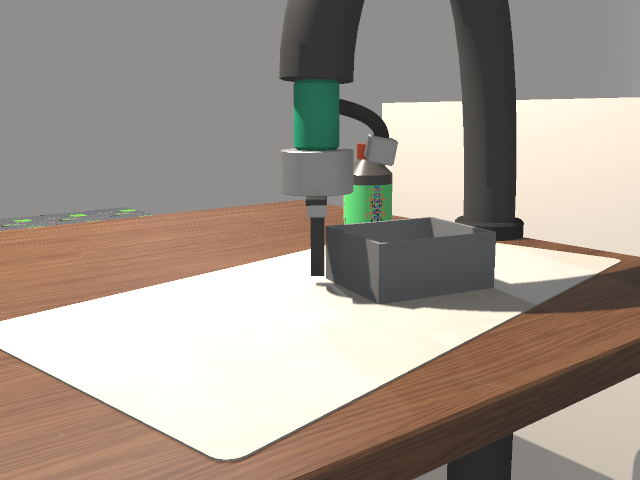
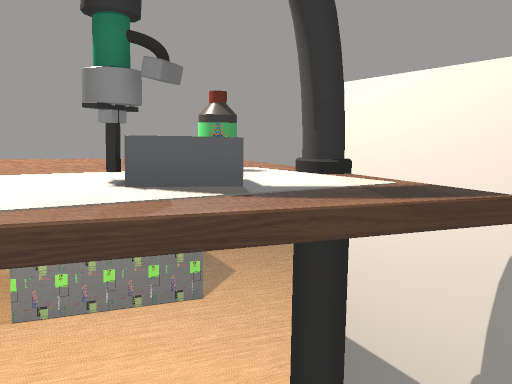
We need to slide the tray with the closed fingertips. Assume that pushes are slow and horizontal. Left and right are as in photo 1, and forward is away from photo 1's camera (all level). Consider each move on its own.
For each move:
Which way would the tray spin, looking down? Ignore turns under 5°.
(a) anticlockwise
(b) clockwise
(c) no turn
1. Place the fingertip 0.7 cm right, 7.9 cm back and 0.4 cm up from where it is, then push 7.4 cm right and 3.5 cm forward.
a
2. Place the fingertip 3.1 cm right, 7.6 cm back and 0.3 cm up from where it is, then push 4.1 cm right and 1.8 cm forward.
a
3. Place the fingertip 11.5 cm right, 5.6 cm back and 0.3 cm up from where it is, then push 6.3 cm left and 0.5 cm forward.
b
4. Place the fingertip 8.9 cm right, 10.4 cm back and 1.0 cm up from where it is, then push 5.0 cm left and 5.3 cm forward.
b
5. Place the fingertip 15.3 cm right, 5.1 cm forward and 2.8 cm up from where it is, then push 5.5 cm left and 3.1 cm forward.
a
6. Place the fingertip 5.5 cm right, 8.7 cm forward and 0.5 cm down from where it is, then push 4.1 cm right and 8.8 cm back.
b
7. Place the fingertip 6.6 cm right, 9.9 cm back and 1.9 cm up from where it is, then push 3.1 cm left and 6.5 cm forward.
b
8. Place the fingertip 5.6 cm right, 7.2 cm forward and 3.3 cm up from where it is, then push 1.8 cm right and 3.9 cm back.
c
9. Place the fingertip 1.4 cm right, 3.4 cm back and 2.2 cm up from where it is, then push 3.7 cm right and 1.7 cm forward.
c
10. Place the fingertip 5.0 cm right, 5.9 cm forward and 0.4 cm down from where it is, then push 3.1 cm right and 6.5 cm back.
a
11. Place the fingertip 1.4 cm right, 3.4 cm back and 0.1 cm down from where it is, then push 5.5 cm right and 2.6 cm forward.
c
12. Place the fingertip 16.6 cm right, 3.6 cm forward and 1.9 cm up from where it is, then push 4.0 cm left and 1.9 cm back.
c
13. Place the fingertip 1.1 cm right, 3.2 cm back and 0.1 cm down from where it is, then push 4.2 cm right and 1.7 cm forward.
c
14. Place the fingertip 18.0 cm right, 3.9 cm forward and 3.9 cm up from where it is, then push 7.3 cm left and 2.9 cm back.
c
